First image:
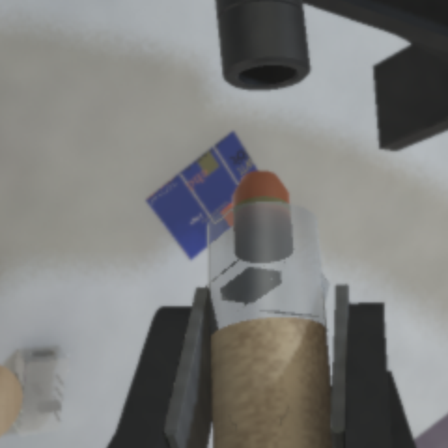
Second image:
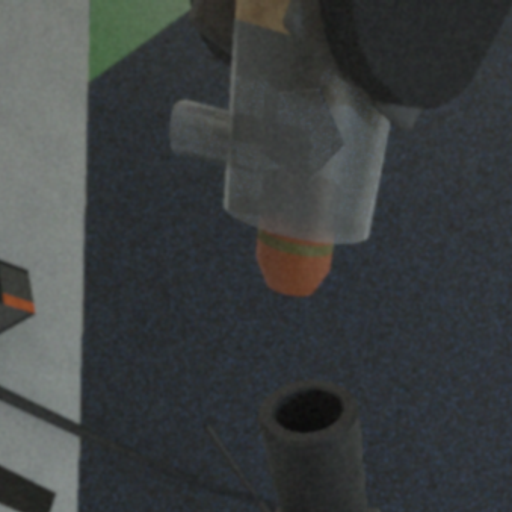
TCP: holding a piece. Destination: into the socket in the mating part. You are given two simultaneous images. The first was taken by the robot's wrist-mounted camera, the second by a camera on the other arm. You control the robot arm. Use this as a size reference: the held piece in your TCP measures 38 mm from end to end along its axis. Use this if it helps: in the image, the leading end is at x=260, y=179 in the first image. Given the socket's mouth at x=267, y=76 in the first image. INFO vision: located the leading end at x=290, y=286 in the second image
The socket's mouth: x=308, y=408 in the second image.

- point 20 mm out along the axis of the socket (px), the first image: x=285, y=247
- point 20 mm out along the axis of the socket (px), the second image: x=275, y=208
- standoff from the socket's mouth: 12.2 mm
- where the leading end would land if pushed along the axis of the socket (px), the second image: x=307, y=394
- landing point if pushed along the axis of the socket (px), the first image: x=249, y=75
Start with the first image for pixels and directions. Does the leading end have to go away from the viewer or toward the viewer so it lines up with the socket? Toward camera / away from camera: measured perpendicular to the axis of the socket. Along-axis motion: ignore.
away
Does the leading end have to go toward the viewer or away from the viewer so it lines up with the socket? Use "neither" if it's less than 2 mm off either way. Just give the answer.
neither
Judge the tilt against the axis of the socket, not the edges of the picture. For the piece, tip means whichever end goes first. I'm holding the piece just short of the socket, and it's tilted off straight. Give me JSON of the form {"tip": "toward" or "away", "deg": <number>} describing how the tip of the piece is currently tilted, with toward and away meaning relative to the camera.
{"tip": "away", "deg": 17}
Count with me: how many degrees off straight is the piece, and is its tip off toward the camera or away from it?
17 degrees, away from the camera.
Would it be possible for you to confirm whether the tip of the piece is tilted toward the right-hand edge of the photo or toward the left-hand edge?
It is tilted toward the right-hand edge.
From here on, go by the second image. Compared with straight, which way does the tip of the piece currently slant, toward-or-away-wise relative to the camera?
Toward the camera
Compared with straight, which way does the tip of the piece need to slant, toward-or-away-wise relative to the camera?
Away from the camera
